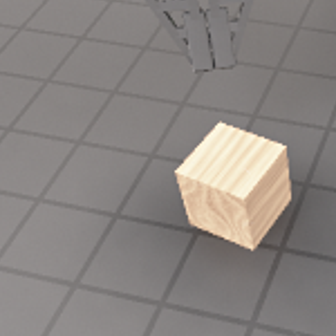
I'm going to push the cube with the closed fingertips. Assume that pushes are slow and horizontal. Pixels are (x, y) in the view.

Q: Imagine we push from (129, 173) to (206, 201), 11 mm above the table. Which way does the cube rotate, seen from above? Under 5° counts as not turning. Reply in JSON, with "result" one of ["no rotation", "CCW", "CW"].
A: {"result": "CCW"}
